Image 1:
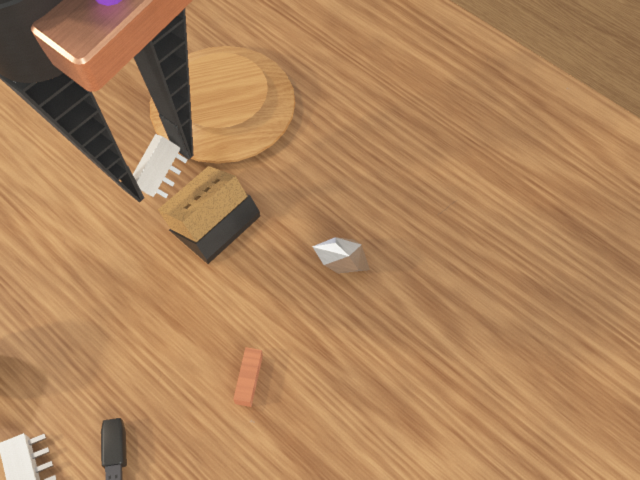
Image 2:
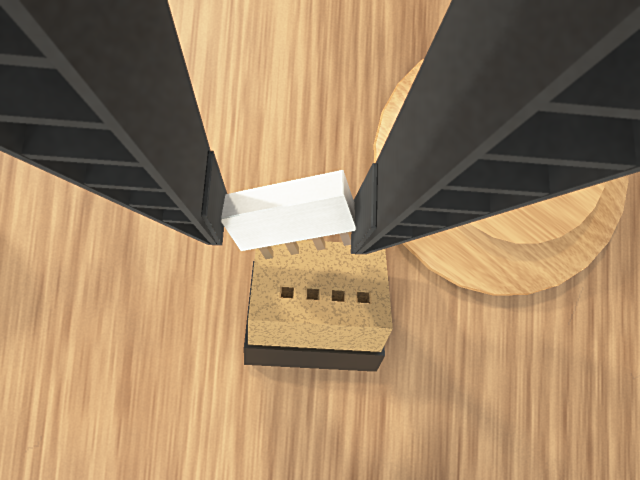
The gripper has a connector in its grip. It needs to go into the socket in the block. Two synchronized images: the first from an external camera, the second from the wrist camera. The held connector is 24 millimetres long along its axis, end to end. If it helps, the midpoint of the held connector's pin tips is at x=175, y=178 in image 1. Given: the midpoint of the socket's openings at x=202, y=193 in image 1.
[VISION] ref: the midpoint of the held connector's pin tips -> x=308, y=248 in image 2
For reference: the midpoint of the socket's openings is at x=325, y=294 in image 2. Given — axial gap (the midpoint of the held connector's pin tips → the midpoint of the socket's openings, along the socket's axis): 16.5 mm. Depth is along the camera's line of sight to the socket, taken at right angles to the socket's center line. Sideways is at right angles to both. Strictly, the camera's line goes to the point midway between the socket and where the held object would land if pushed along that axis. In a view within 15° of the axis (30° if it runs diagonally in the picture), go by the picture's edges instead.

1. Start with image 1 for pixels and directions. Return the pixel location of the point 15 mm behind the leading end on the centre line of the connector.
x=156, y=166
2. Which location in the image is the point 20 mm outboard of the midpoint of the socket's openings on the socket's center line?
x=186, y=168
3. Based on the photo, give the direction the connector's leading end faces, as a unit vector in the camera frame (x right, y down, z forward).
[0.64, 0.41, 0.65]
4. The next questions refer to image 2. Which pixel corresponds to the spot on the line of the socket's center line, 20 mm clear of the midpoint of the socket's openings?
x=334, y=257
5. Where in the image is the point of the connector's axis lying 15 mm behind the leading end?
x=291, y=215
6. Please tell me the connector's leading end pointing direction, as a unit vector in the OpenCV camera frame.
[0.28, 0.61, 0.74]
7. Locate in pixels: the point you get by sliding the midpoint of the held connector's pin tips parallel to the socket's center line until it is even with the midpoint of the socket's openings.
x=303, y=279
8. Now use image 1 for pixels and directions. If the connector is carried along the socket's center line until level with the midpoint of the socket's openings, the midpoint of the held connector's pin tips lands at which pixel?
x=189, y=199
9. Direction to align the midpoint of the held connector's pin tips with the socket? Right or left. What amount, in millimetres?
8 mm right
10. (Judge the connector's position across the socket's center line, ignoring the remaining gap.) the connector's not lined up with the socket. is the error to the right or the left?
to the left
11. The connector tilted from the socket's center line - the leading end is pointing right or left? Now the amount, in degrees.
22° right
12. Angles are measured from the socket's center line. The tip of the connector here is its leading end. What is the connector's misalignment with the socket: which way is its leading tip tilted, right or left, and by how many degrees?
Right, 22 degrees
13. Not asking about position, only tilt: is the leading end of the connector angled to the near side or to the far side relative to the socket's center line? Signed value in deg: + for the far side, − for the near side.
6
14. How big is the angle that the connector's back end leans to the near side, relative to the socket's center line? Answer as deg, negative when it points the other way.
6
